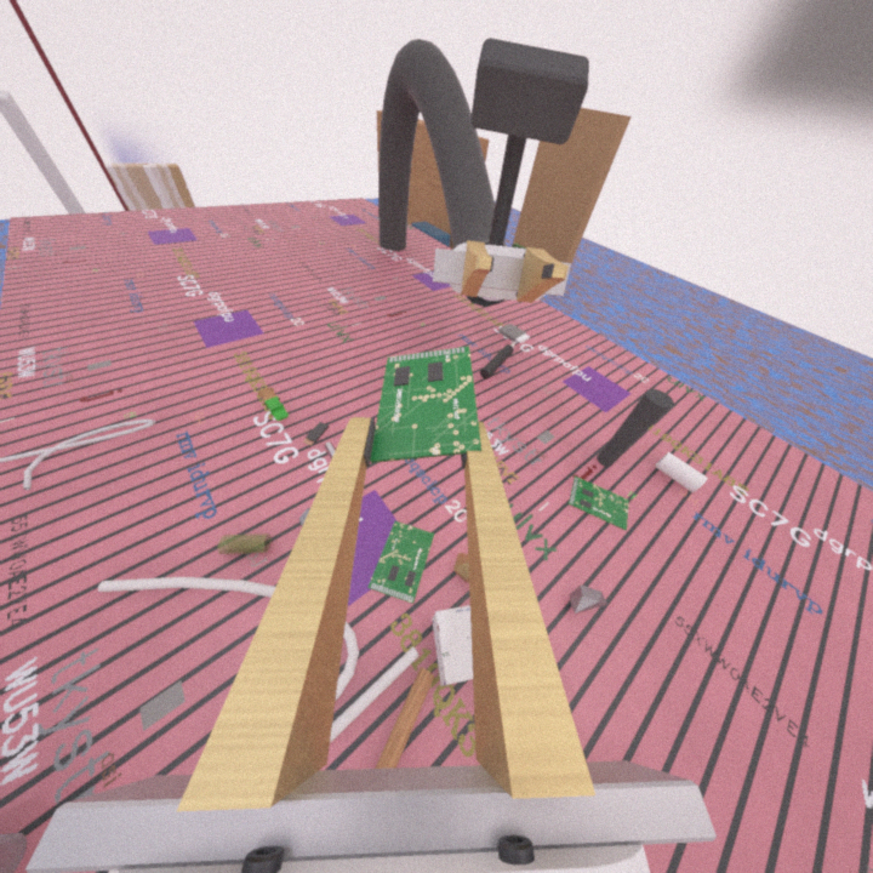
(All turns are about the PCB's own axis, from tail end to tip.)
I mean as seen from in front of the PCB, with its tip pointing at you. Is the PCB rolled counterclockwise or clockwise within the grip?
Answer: Clockwise
